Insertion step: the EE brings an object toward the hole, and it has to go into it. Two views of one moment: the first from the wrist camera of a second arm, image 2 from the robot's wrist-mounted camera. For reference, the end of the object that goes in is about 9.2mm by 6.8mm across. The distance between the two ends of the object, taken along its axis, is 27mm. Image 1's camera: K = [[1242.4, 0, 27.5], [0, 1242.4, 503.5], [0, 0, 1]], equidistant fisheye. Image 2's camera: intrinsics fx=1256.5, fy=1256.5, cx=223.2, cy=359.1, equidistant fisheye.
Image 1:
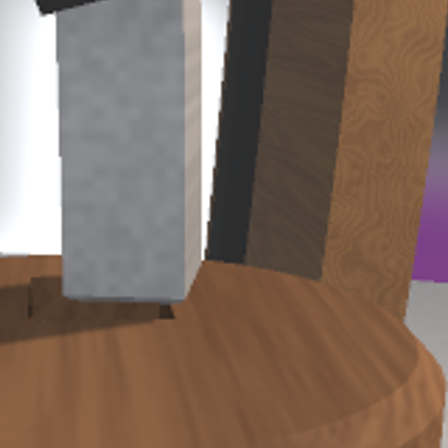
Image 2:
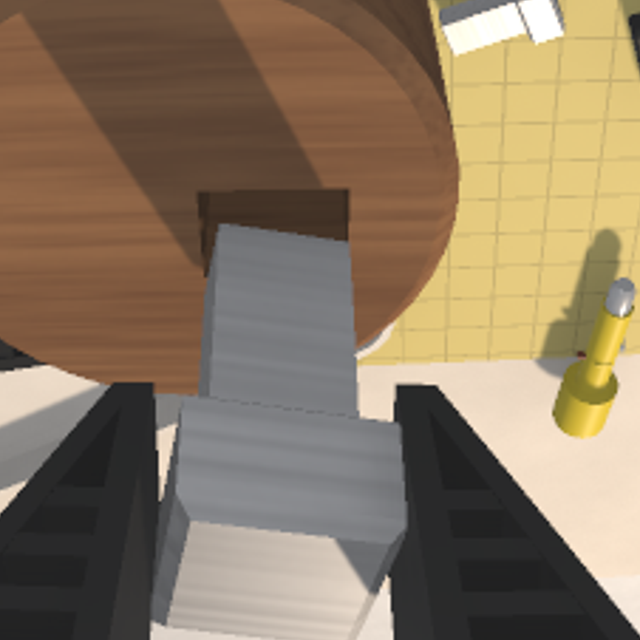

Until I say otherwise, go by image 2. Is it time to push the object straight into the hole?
No. Roll the object 12 degrees anticlockwise, as seen from its back end. Move the object 2 mm toward the viewer. Then slide it straight in.

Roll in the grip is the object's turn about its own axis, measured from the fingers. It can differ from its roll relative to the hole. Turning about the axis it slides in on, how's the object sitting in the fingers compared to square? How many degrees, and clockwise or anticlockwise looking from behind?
11 degrees clockwise
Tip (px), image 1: (136, 283)
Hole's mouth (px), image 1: (98, 296)
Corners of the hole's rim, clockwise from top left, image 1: (30, 276), (159, 273), (175, 318), (27, 321)
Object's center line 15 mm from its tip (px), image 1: (132, 26)
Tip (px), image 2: (275, 264)
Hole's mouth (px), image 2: (274, 234)
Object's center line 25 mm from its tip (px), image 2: (273, 553)
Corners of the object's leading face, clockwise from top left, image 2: (219, 219), (349, 238), (328, 307), (204, 290)
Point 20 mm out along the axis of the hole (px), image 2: (272, 452)
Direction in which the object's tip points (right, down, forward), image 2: [0.03, -0.72, 0.69]
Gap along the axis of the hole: 1 mm
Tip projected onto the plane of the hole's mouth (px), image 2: (275, 258)
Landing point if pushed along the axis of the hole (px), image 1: (136, 295)

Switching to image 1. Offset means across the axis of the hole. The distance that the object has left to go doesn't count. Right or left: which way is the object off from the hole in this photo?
It's off to the right.

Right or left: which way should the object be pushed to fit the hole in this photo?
It should be pushed to the left.
